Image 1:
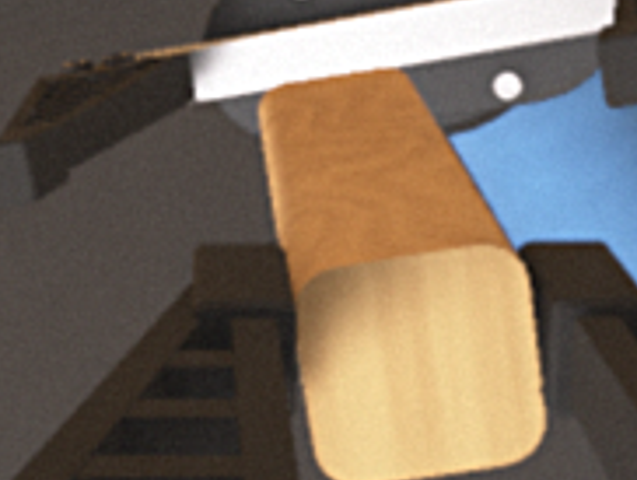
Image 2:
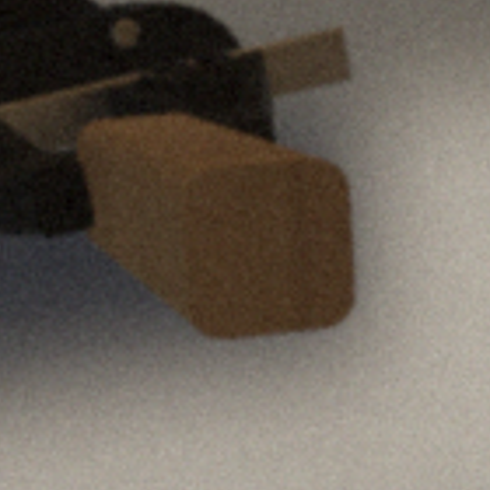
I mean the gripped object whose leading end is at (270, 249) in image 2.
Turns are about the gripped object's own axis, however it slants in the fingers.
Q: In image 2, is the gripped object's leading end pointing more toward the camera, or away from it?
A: toward
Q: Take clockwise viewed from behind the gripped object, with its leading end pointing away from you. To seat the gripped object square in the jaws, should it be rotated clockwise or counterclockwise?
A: clockwise
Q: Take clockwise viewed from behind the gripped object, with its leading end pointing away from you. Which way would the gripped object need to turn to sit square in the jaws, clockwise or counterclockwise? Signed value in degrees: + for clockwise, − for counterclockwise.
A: 9
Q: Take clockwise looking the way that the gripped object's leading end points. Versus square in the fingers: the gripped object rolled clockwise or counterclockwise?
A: counterclockwise
